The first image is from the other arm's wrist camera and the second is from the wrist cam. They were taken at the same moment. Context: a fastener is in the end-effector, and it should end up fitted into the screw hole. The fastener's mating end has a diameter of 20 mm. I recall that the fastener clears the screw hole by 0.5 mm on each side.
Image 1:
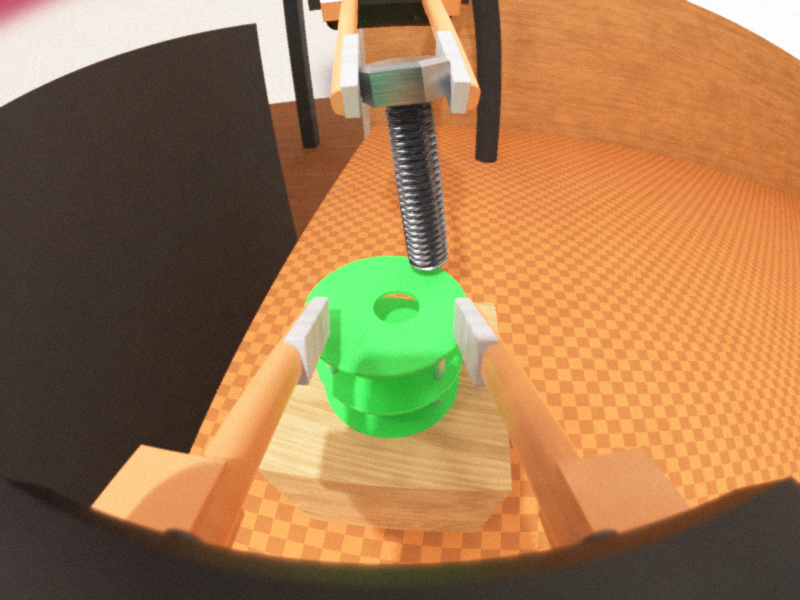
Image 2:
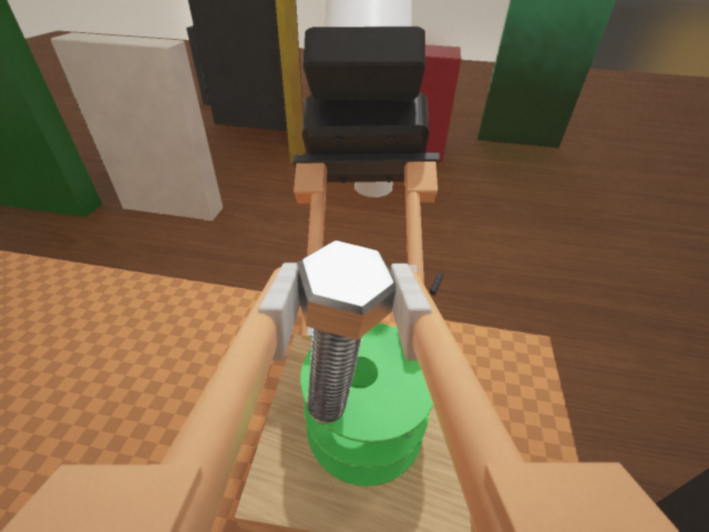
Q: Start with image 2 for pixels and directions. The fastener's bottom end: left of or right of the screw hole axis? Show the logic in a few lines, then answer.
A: Lower end at (326, 405), screw hole at (359, 371)
Gap along the axis ≈ 6.9 mm
Pushed straight in, it lands at (326, 412)
Its miss has a component of 32.3 px left
Scale that way ≈ 1.87 px/mm
Offset = 32.3 / 1.87 = 17.3 mm
So: Left
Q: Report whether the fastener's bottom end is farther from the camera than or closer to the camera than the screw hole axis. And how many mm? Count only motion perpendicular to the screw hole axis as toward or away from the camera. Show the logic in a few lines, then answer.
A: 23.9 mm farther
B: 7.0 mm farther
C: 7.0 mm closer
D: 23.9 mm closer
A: Image 2: lower end at (326, 405), screw hole at (359, 371)
Image 1: lower end at (428, 259), screw hole at (396, 306)
Let g be the gap along the axis, d the offset away from image 2's camera, and s the offset to the right in image 2
s ≈ -17.3 mm
In image 2 it looks -17.0 mm out along the axis: 0.56 g + 0.83 d + 0.06 s = -17.0
In image 1 it looks 21.8 mm out along the axis: 0.71 g - 0.7 d - 0.01 s = 21.8
Solving: g = 6.9 mm, d = -23.9 mm
So: D
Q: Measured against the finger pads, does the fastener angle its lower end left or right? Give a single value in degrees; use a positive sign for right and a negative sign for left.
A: -6
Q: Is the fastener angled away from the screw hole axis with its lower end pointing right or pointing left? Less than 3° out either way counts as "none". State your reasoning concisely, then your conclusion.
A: Lower end at (326, 405)
50 mm back along its center line: (335, 346)
If it were straight, that would be at (323, 342)
The difference has a component of 12.4 px right
At about 2.41 px/mm, that's 12.4 / 2.41 = 5.1 mm
Its top leans asin(5.1 / 50) = 6° that way, so its lower end points left
So: Left
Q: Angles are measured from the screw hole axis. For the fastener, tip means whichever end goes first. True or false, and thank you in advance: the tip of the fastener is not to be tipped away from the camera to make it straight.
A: True
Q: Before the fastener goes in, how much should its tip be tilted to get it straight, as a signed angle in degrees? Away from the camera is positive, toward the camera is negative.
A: -2°
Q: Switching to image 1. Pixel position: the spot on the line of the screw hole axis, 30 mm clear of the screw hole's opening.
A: (393, 252)
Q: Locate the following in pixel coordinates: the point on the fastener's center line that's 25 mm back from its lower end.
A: (422, 214)
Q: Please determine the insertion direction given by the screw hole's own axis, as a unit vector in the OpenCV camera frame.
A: [0.04, 0.72, 0.69]
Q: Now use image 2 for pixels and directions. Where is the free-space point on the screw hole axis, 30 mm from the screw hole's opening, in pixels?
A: (361, 337)
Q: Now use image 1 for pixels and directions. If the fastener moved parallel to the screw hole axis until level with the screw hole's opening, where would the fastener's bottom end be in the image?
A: (428, 270)
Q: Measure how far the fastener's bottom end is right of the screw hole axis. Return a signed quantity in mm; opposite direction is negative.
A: 15.3
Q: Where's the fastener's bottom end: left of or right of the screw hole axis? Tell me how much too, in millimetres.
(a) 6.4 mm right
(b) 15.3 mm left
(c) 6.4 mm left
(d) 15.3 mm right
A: d
